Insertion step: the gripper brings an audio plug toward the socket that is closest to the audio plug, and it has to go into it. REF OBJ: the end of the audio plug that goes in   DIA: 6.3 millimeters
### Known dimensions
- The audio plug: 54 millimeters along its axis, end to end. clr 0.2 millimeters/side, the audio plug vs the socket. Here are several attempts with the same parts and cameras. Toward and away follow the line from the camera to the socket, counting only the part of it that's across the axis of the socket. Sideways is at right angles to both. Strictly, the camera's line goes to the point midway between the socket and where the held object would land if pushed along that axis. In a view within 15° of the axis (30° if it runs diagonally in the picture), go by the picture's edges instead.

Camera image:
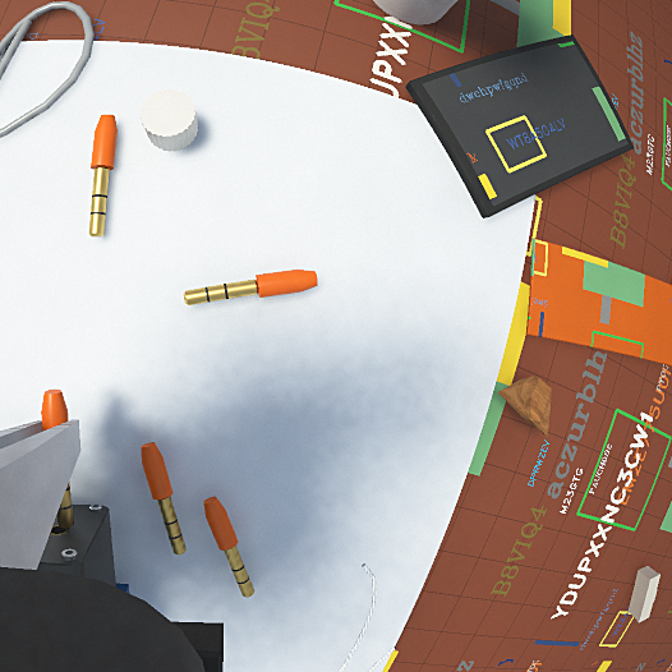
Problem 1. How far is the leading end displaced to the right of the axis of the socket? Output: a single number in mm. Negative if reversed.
3.3
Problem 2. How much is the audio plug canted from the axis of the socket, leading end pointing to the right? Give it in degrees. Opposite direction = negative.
0
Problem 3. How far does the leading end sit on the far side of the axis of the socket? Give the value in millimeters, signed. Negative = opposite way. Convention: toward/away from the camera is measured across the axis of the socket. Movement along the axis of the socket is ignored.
0.5
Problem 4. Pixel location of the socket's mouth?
(58, 530)

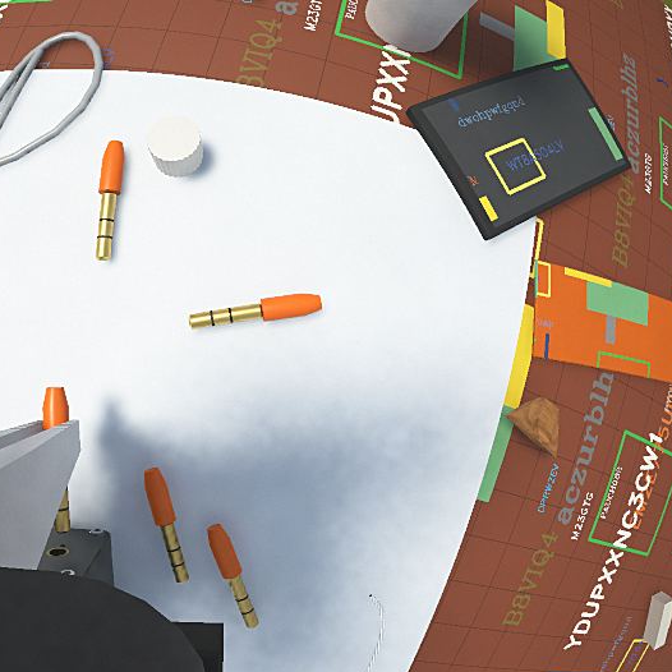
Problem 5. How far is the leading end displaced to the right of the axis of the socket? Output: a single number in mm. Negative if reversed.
2.7
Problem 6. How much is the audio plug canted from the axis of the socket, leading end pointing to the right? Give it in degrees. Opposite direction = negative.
0
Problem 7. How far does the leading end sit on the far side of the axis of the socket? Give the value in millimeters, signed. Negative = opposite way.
0.3
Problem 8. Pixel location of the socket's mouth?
(57, 552)

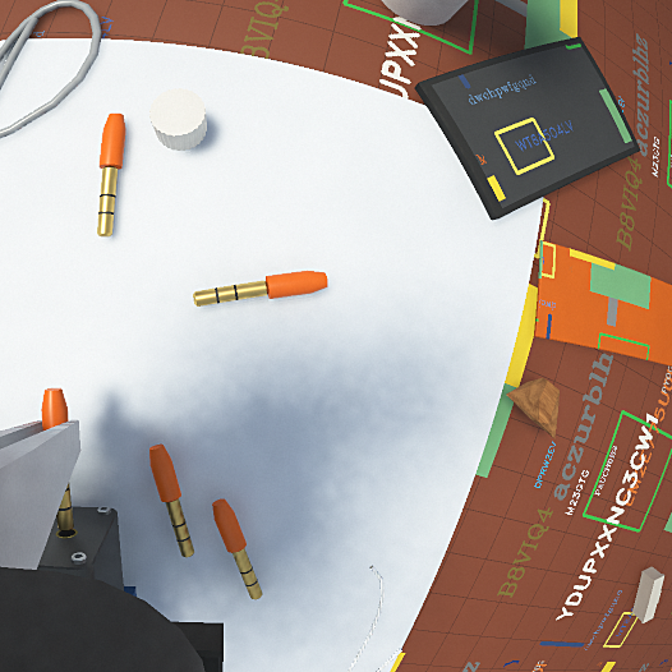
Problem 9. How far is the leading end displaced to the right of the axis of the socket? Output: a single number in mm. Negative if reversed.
0.0
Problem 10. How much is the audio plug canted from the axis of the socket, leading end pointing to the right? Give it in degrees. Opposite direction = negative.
0
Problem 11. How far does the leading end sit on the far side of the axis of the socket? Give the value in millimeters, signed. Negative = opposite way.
0.0
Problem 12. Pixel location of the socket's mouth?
(66, 533)

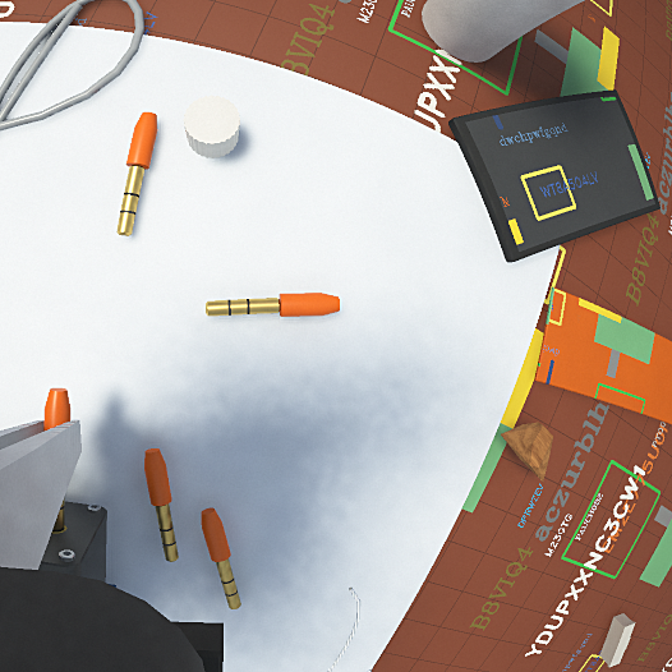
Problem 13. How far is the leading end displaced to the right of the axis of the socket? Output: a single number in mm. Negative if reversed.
0.2
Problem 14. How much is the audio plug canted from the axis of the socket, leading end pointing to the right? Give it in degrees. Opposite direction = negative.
0
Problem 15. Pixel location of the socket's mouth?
(55, 528)

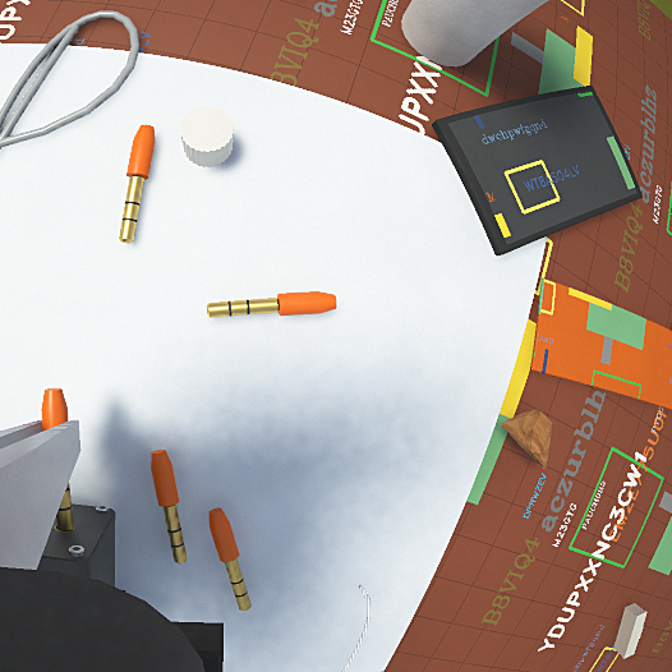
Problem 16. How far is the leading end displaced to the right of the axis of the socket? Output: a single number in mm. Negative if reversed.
0.5
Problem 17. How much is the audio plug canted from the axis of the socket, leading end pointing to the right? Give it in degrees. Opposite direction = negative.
5
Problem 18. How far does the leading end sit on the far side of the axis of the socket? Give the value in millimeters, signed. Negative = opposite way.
-2.3
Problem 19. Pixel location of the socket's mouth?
(64, 527)

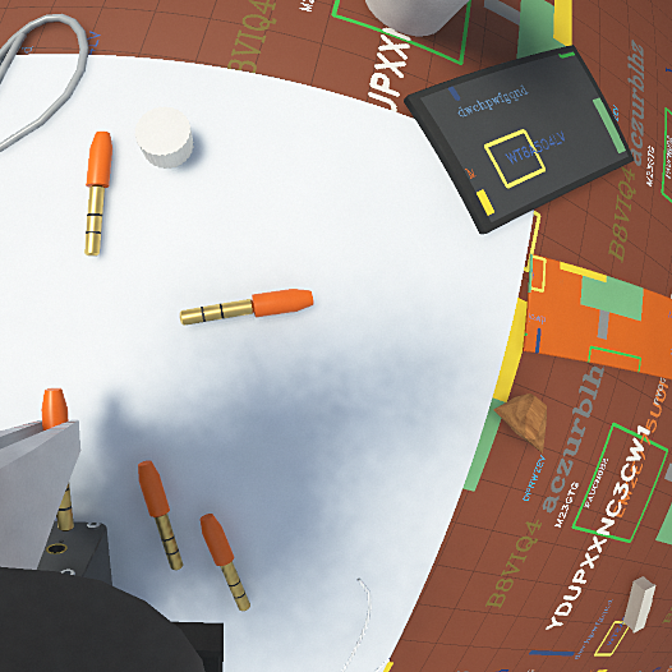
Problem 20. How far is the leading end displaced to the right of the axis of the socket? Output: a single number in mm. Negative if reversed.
4.8
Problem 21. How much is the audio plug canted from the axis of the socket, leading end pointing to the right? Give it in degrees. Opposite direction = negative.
0
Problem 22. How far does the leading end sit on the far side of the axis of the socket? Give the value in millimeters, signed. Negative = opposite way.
-2.8
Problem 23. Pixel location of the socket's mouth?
(56, 548)

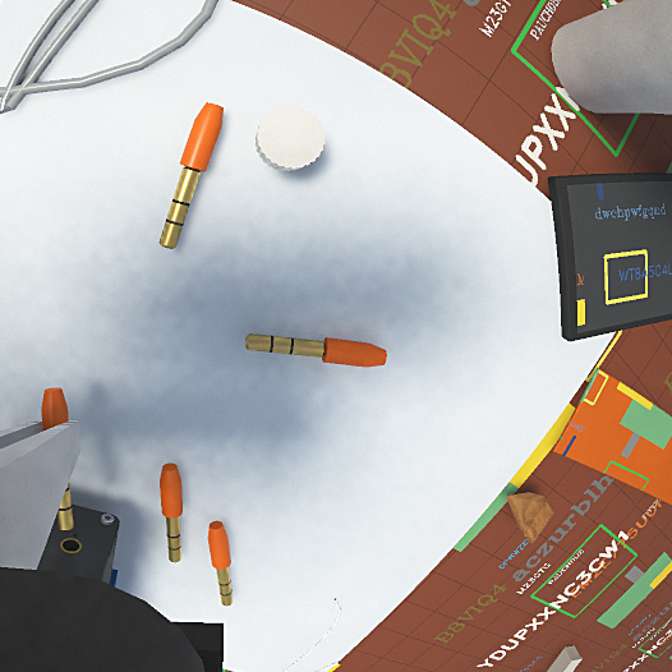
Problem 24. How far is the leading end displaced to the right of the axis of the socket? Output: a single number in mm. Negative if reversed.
-2.5
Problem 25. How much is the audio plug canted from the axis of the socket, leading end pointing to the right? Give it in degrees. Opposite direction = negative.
11
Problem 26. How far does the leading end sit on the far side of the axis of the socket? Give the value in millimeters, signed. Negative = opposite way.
-0.9
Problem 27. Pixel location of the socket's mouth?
(71, 545)

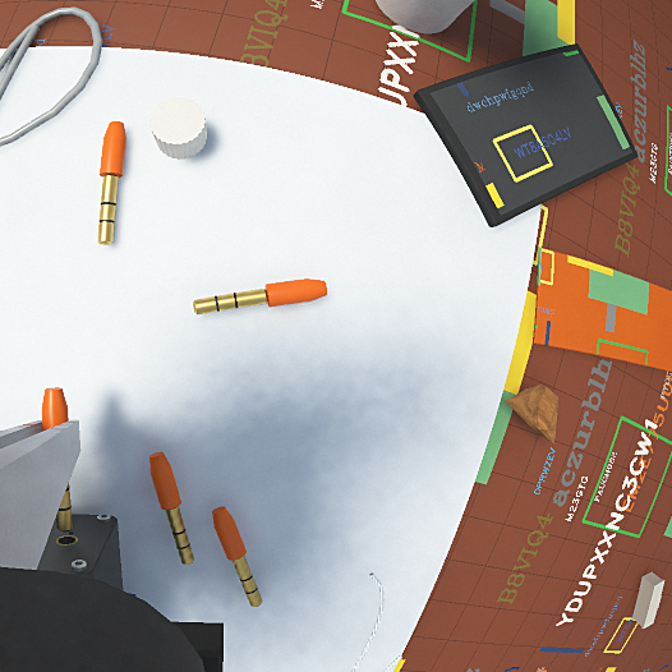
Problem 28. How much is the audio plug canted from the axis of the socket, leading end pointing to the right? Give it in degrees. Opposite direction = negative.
0
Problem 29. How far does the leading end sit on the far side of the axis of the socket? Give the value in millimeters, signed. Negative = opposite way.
0.2
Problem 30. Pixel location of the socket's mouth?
(66, 540)
